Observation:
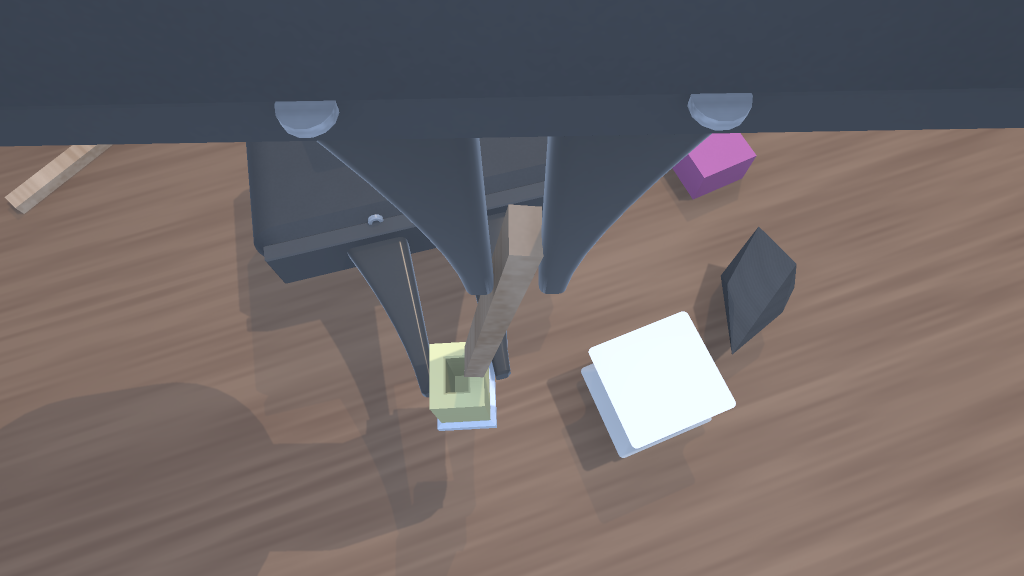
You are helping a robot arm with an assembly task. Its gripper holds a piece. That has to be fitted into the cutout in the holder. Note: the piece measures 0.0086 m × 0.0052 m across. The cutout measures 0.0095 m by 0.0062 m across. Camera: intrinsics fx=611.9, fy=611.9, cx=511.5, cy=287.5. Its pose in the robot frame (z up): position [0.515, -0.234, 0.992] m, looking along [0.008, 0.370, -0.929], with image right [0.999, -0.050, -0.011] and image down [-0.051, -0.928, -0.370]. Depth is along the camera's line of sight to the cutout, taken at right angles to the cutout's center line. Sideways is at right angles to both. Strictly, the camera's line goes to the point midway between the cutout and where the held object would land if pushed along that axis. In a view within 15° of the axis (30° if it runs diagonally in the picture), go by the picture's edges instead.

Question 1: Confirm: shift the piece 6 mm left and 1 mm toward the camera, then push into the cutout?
No. Swing the piece's rear end 10 deg left and 5 deg away from the camera, pivoting on its tip. Twist it 2 deg counterclockwise, as seen from its rear end. Then make that move, and slide it straight in.
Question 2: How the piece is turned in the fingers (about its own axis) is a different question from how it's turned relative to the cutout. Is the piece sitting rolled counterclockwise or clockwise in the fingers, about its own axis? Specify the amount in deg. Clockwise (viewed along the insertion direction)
0 deg
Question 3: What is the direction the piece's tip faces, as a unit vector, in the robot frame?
[-0.17, 0.01, -0.99]
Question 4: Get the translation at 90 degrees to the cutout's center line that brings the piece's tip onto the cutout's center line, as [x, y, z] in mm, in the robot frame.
[-5.0, -2.9, -0.1]
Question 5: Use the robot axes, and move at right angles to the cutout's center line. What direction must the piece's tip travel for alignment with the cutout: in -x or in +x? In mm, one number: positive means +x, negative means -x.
-5
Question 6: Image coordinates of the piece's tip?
(474,361)
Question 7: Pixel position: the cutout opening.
(456,374)
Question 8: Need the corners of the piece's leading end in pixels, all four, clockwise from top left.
(464,345), (483,346), (483,377), (464,376)
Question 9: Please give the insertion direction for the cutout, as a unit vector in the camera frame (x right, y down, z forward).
[0.04, 0.37, 0.93]
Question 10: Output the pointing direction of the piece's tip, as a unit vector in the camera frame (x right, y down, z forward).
[-0.16, 0.36, 0.92]
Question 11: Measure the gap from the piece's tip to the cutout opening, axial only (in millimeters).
2
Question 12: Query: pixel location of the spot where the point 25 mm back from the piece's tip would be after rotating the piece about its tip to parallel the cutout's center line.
(463,333)
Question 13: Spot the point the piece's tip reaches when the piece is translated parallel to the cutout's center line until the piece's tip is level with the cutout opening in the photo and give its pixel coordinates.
(474,363)
